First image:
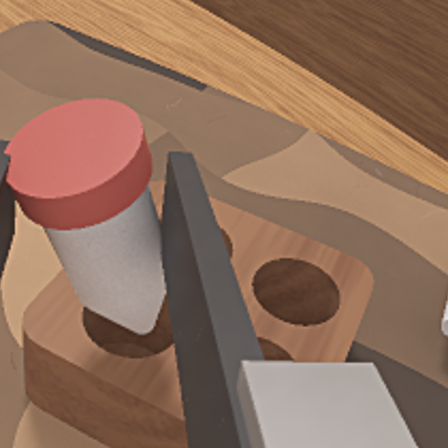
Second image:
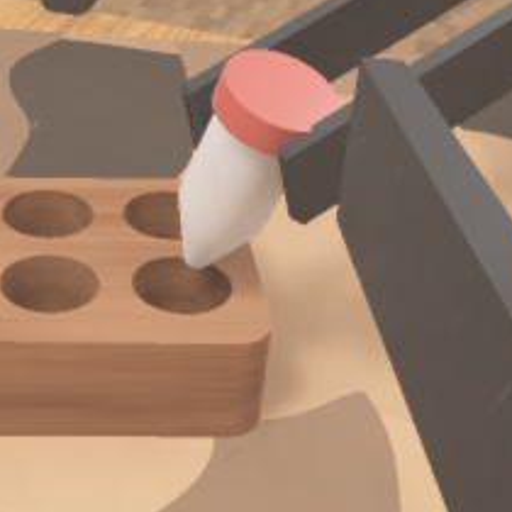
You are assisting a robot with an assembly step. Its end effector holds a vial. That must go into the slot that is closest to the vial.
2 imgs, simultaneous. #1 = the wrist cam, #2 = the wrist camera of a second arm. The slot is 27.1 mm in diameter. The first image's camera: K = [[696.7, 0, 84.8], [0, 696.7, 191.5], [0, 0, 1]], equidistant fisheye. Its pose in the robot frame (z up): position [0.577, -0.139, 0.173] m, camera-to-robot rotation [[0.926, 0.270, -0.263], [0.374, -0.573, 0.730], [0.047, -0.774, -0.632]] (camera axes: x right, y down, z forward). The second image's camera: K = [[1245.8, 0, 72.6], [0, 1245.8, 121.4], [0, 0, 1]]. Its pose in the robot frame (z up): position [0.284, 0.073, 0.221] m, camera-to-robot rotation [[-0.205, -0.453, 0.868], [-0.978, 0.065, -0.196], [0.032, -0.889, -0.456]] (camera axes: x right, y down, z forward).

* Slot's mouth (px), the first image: (132, 318)
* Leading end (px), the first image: (143, 324)
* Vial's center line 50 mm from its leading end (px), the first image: (88, 189)
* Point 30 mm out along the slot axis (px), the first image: (143, 237)
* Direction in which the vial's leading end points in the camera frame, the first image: [0.29, 0.70, 0.66]
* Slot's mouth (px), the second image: (181, 284)
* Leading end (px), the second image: (194, 260)
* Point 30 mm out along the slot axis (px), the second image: (190, 187)
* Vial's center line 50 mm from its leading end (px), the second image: (262, 127)
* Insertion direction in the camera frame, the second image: [-0.03, 0.89, 0.46]
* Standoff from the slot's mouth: 0.0045 m
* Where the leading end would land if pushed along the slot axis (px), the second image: (193, 274)
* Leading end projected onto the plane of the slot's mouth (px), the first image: (141, 335)
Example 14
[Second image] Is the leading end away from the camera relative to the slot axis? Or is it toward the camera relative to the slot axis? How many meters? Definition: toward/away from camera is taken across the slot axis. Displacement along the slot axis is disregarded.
Away, 0.0055 m
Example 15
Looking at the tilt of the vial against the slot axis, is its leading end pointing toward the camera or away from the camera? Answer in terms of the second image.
Away
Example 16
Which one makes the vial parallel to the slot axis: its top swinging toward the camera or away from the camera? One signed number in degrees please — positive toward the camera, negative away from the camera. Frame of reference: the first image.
-7
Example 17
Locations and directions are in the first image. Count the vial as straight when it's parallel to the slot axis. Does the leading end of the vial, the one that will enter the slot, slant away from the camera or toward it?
away
